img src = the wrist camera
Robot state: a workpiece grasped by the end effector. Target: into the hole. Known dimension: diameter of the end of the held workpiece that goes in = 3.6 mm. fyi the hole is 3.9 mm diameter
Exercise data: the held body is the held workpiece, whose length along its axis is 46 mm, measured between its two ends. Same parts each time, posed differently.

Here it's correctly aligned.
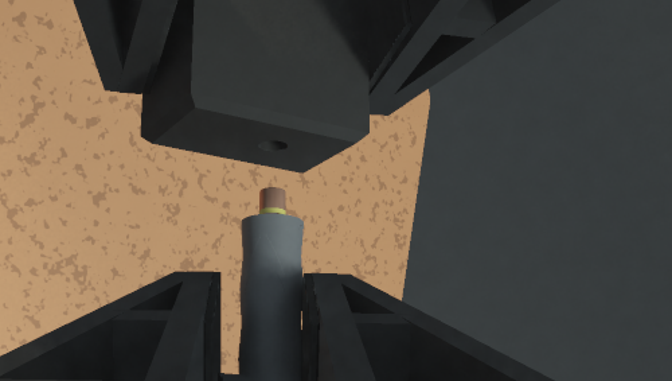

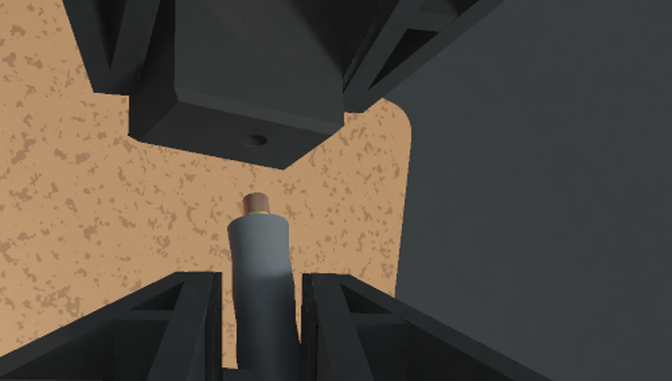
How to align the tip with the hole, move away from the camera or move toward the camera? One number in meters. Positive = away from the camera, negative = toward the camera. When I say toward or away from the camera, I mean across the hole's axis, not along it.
0.0035

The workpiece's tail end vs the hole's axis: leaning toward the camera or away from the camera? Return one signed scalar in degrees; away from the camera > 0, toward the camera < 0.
-7

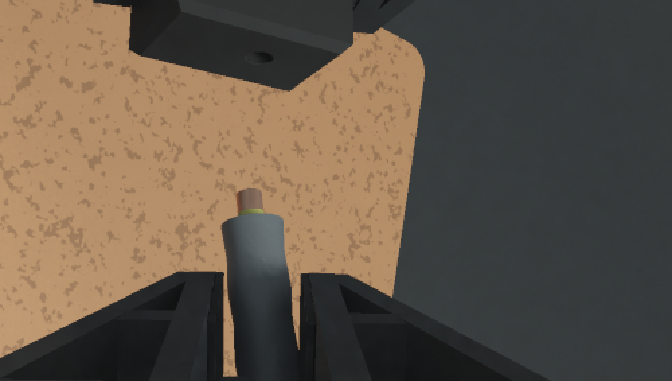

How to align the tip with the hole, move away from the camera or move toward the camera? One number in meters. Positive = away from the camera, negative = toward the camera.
-0.0015

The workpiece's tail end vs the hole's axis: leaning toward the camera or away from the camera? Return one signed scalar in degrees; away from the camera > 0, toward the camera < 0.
-2

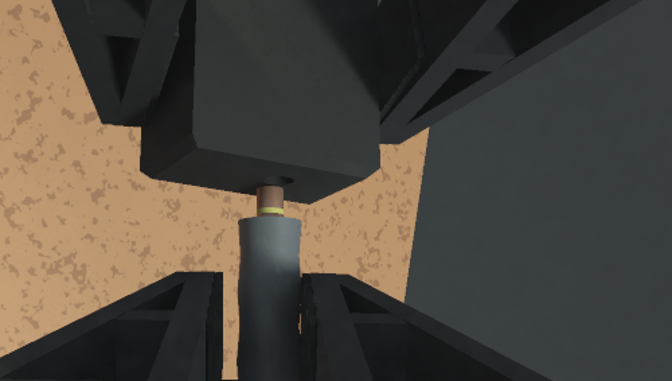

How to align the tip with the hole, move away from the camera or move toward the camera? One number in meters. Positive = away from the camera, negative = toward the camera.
-0.0023

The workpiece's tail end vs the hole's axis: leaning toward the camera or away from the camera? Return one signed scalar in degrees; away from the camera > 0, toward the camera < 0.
6

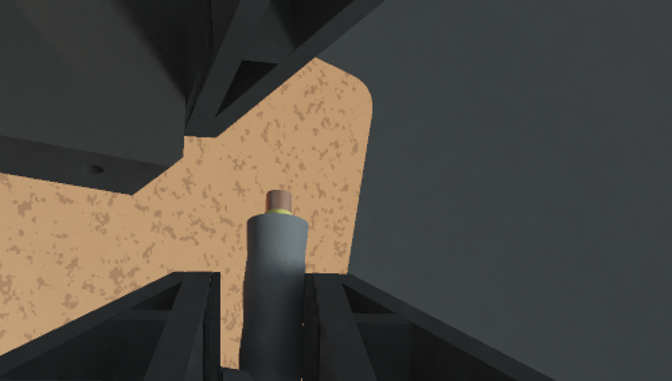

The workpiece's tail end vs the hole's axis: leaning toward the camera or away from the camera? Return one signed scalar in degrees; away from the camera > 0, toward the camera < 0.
-5

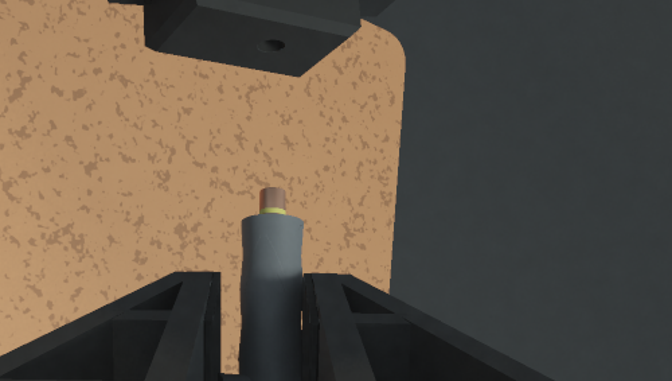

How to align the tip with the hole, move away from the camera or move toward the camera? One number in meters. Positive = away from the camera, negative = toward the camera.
0.0033

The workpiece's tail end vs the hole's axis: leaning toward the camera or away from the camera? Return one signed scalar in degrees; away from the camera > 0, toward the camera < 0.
0

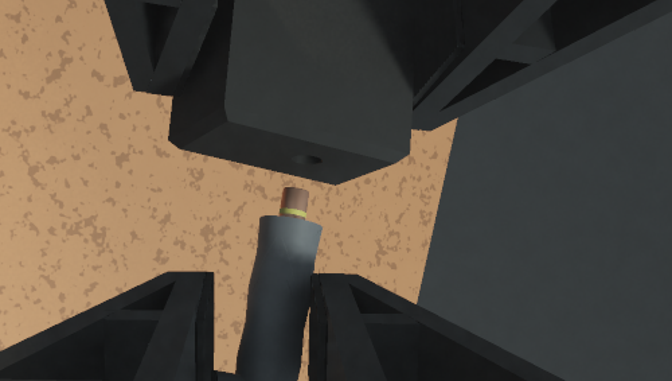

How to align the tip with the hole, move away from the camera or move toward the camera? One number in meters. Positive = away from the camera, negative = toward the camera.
-0.0038

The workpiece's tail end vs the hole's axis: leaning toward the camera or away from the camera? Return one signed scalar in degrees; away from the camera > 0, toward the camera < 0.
4

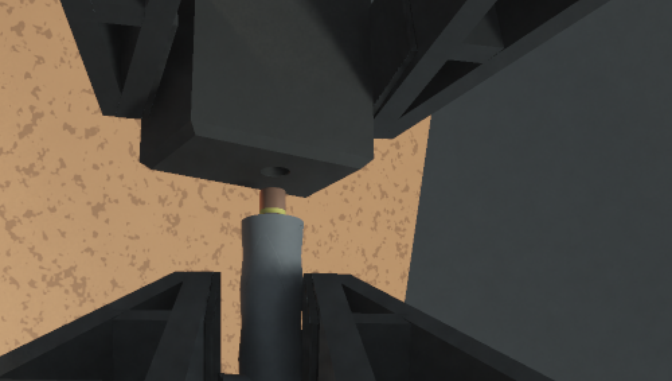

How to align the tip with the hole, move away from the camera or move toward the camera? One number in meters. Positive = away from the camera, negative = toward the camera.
-0.0020

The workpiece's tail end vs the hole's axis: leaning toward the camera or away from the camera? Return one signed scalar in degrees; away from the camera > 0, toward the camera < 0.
0
